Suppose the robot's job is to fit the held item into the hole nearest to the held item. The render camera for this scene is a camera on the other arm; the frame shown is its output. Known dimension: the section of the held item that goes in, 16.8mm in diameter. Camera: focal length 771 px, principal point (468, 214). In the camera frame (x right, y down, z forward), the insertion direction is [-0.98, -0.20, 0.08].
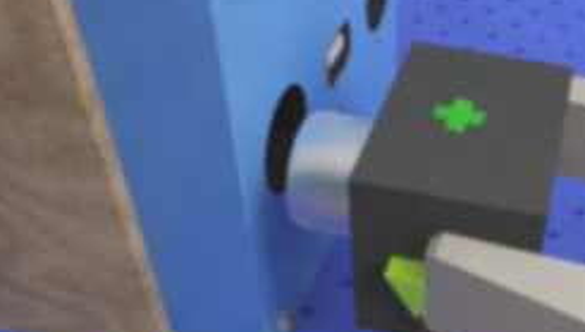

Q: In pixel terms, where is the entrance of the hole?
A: (287, 139)
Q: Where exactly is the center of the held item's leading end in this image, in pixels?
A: (307, 167)
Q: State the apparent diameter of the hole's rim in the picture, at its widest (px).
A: 114
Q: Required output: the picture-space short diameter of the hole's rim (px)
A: 38
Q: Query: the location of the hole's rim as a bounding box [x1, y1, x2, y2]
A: [264, 83, 307, 195]
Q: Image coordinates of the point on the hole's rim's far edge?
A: (304, 143)
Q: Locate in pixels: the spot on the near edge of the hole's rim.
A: (267, 134)
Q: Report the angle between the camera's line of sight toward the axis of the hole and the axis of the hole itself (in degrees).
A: 71
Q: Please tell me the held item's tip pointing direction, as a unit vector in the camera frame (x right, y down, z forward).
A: [-0.98, -0.18, 0.09]
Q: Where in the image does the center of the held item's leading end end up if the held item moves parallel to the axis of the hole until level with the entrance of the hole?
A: (265, 159)
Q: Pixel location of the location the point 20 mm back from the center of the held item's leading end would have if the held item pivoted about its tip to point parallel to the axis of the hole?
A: (442, 195)
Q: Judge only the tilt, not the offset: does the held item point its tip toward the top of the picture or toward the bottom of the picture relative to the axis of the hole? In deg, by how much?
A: 1° down
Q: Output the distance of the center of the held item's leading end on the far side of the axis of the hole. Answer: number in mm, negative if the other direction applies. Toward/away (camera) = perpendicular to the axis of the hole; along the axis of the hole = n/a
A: -7.7
